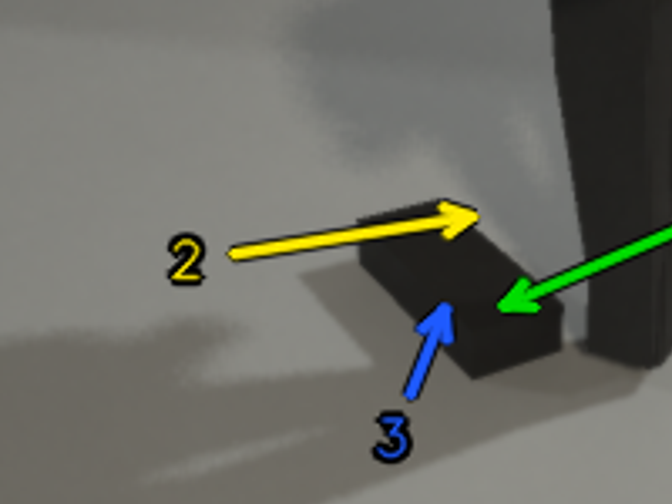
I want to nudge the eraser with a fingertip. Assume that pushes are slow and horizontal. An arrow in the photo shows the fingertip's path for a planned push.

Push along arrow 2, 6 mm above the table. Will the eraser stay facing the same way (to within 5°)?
No

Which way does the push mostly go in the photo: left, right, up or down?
right
